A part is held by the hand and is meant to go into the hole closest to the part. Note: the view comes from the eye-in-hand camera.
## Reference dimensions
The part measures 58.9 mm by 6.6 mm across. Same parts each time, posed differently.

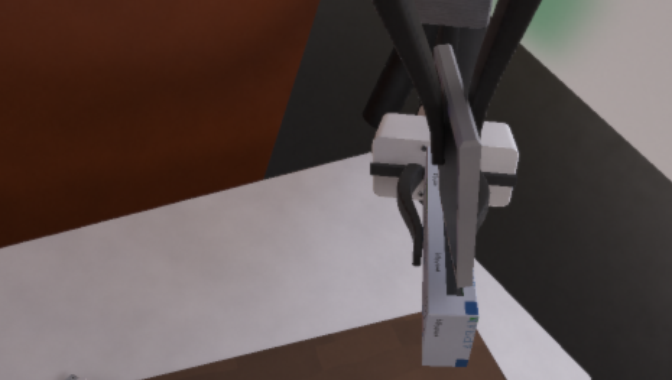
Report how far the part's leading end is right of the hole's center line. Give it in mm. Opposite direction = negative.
0.1

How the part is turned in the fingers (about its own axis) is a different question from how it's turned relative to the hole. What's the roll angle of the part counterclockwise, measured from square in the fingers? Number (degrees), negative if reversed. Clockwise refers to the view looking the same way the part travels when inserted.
6.8

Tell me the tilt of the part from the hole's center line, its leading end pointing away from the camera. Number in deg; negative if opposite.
9.8

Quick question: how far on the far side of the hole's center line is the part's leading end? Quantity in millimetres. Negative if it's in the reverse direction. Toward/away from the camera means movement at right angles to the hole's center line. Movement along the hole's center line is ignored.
-0.4

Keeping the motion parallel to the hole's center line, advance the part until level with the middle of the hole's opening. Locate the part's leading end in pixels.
[452, 250]

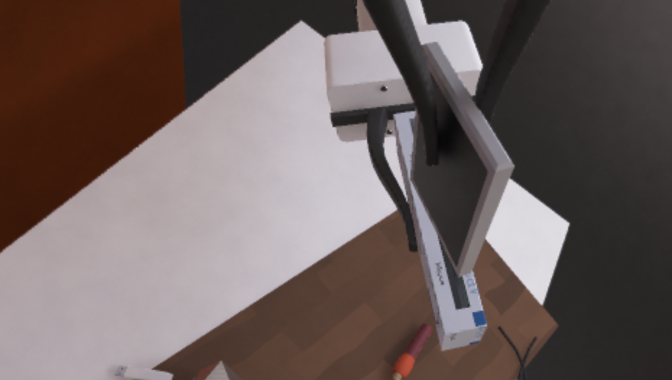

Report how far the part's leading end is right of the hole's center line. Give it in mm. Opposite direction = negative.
-7.0

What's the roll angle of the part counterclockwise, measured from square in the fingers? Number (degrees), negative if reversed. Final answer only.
22.5

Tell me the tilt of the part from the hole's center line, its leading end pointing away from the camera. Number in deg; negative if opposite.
-4.9

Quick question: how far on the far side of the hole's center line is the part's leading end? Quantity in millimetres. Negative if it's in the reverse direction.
5.3

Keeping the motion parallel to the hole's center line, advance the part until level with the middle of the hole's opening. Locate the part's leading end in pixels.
[437, 245]

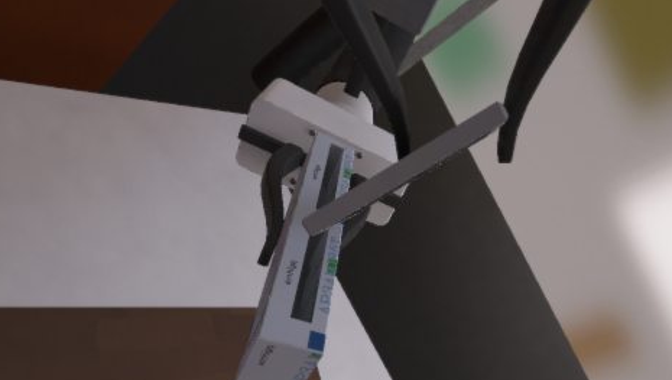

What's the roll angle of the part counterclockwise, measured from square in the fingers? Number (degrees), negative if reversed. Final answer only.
-5.5

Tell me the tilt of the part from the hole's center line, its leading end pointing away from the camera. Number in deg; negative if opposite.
-17.0

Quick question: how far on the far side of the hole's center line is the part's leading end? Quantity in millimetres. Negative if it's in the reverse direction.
14.3

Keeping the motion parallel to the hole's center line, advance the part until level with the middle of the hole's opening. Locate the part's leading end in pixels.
[319, 238]

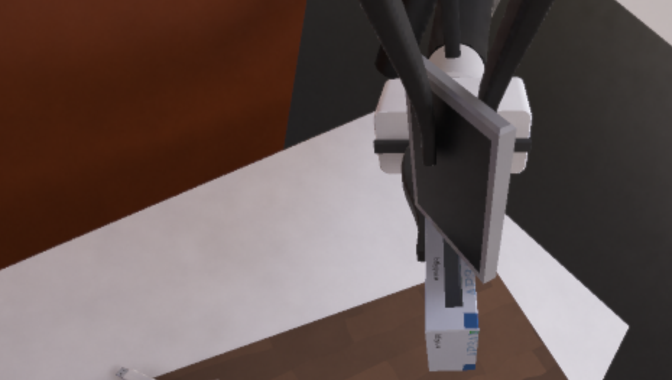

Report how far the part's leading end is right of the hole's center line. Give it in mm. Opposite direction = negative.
0.4

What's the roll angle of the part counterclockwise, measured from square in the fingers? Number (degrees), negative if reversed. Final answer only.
31.4

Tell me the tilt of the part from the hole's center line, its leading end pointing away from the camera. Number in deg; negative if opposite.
-1.2

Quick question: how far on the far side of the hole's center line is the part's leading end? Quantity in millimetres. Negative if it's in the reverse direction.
7.0

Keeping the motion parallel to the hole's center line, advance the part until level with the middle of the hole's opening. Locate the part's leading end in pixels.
[452, 241]
